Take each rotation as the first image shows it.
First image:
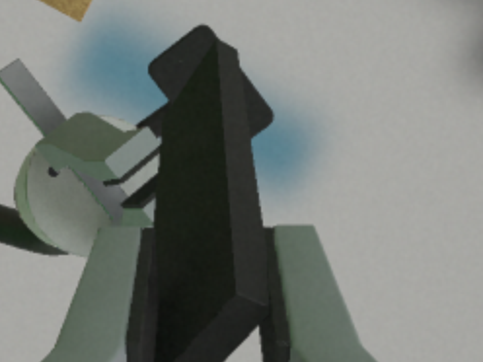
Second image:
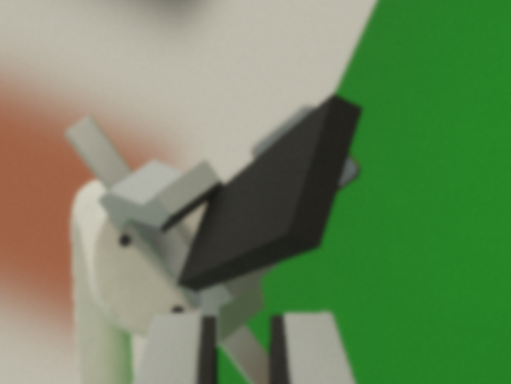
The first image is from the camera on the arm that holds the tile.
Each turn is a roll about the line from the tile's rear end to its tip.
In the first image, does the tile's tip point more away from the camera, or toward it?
away
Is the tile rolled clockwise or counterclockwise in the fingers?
clockwise
